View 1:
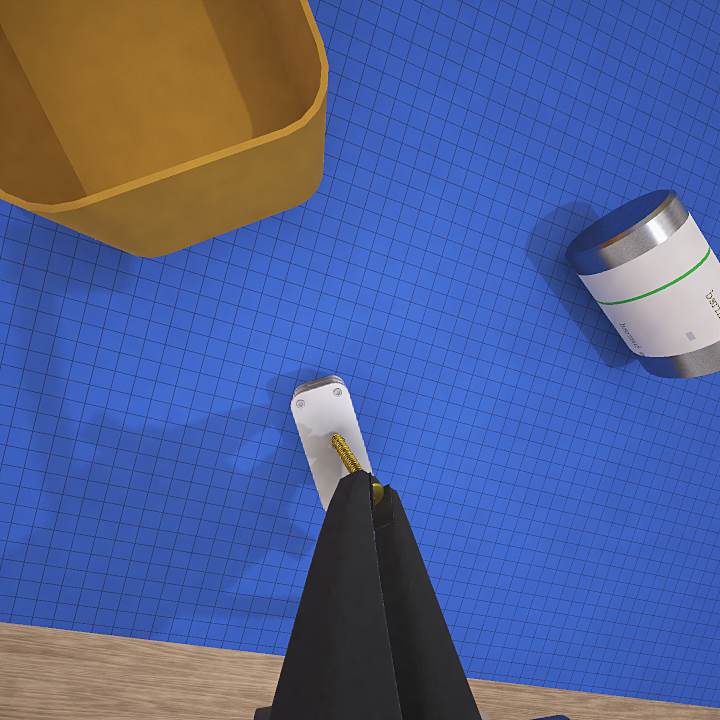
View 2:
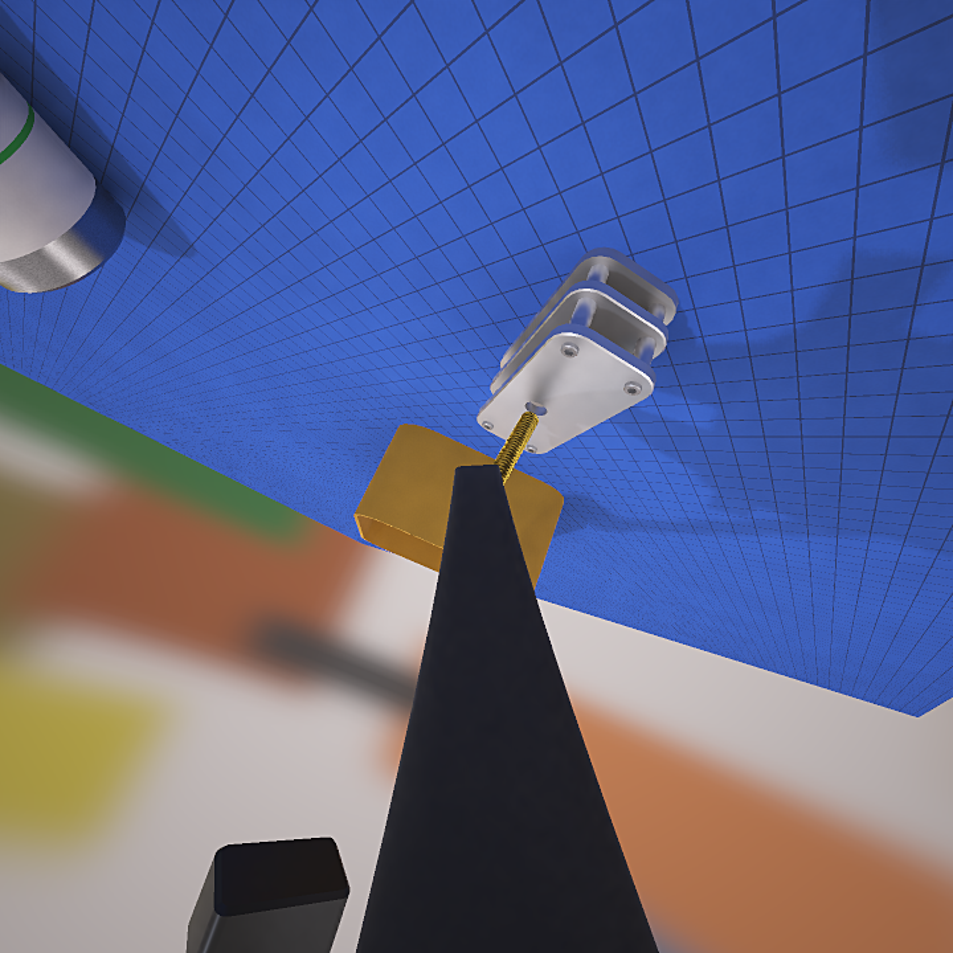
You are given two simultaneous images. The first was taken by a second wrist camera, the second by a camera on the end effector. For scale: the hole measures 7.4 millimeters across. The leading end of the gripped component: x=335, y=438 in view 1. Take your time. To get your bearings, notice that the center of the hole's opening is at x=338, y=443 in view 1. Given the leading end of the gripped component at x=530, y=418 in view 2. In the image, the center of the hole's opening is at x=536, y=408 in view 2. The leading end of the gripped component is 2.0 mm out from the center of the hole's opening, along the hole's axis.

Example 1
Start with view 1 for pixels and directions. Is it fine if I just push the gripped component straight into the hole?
Not yet. Tilt the gripped component's tail end 13 deg left and 17 deg toward the camera, pivoting on its tip. Move the gripped component 0.8 mm right and 3.5 mm away from the camera. Then guide it straight in.
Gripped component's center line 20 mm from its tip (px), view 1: x=350, y=462
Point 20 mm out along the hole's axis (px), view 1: x=341, y=458
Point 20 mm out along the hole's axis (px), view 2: x=514, y=462
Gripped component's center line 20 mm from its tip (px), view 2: x=507, y=457
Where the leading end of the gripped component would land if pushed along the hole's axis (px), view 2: x=532, y=413
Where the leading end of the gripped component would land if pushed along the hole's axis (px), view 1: x=335, y=437
